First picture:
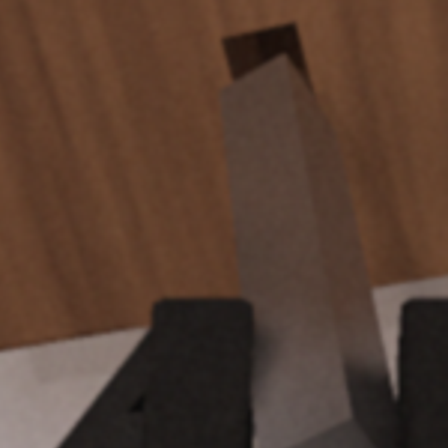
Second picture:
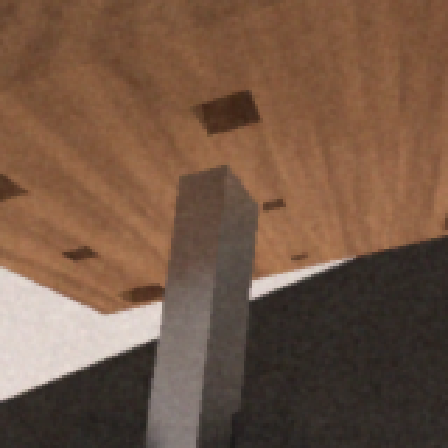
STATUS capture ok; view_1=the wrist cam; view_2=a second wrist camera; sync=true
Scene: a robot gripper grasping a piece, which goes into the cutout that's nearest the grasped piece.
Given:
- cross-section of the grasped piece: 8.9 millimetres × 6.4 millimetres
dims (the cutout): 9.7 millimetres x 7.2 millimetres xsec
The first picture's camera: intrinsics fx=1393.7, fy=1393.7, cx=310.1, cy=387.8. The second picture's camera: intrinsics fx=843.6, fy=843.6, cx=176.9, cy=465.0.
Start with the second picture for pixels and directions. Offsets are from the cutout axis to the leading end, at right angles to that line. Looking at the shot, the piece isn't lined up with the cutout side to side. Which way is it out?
Left

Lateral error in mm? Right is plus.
-2.5 mm

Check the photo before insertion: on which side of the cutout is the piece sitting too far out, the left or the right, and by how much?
The left, 2.5 mm

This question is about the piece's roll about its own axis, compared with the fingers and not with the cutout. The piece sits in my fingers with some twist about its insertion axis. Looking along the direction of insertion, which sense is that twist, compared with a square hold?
Counterclockwise

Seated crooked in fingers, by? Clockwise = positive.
-29°

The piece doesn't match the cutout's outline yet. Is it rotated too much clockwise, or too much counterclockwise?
It's rotated too much counterclockwise.

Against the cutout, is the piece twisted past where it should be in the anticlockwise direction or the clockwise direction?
anticlockwise

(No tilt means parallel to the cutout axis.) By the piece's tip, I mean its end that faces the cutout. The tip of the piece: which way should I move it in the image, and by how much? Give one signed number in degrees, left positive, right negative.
14°

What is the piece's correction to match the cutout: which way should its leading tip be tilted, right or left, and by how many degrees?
Left, 14 degrees

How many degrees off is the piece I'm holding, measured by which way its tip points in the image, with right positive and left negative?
14°

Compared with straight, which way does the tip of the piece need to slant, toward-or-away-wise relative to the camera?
Toward the camera

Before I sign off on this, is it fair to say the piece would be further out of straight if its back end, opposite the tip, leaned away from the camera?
No

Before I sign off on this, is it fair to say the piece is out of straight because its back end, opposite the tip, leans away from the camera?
No
